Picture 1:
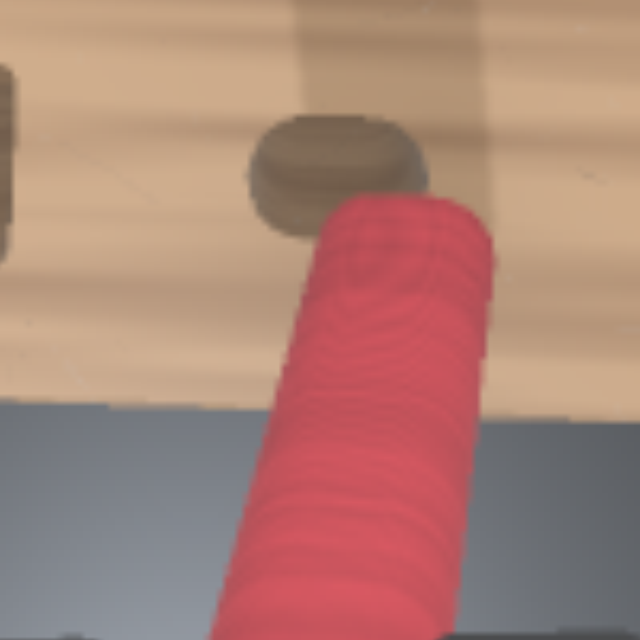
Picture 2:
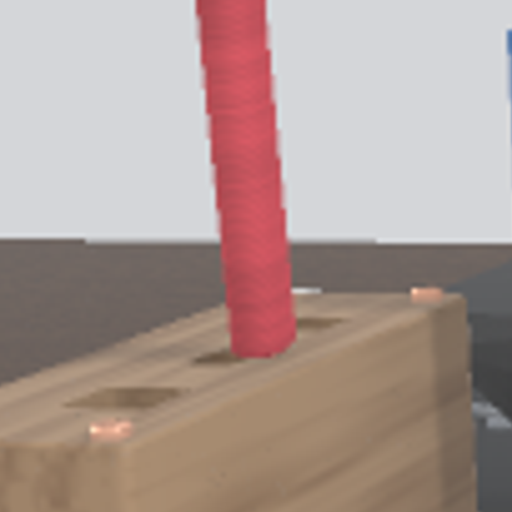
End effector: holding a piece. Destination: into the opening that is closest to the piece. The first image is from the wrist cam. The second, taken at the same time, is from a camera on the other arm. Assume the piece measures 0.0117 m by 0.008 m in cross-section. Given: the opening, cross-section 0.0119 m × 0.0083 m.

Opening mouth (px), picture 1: (337, 178)
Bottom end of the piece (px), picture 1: (406, 253)
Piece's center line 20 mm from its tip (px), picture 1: (376, 411)
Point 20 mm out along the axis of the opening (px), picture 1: (347, 313)
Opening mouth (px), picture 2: (223, 358)
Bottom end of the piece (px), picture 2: (264, 346)
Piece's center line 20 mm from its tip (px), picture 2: (251, 214)
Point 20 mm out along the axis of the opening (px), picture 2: (213, 221)
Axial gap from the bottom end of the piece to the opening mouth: 0.9 mm
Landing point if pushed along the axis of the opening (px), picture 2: (264, 352)
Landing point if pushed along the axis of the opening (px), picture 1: (405, 247)
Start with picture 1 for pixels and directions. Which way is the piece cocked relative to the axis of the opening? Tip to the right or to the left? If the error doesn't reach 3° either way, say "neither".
Right
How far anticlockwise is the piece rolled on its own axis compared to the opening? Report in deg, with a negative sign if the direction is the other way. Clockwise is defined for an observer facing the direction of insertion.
3
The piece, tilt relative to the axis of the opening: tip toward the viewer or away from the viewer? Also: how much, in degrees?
1° toward
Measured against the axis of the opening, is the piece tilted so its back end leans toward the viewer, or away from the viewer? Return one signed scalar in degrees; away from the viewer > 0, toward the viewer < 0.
1
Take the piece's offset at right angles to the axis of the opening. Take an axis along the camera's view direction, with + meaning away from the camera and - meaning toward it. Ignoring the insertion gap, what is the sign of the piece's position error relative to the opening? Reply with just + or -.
+
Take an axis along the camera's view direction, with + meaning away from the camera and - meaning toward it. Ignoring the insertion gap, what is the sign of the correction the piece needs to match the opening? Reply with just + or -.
-
